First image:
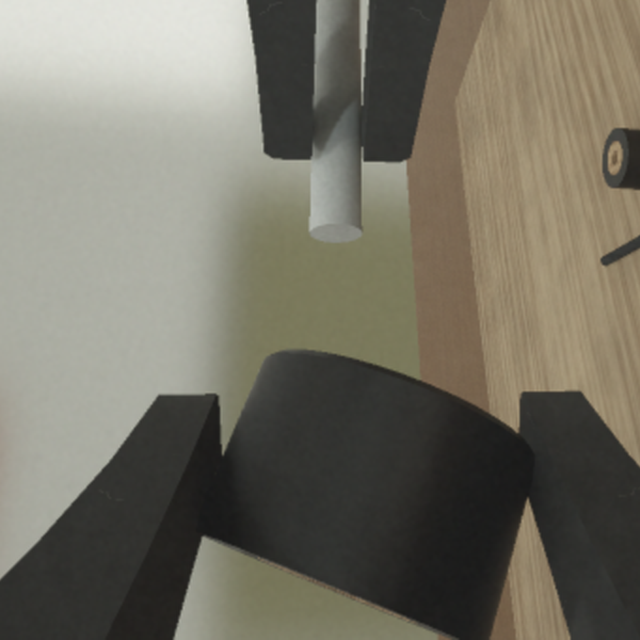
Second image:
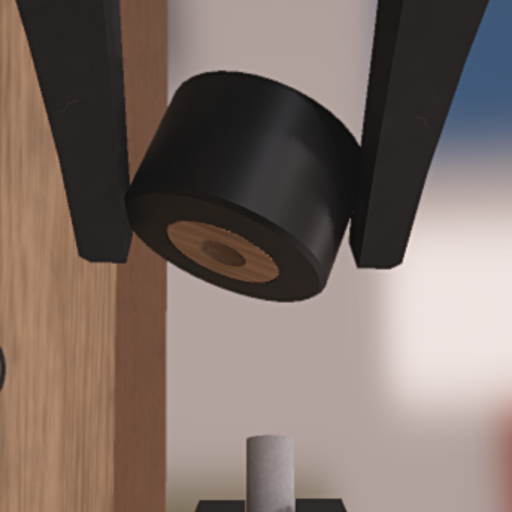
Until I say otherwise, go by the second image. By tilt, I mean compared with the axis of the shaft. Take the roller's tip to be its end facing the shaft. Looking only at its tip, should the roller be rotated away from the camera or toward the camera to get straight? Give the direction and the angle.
Toward the camera, 2°

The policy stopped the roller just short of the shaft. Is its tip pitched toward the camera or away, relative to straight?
Its tip is pitched away from the camera.

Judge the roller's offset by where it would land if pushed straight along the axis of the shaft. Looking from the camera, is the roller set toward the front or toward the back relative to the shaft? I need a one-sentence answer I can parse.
It is set toward the front.

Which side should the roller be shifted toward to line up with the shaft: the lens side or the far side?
the far side

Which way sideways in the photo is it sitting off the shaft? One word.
left

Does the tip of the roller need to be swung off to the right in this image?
Yes.
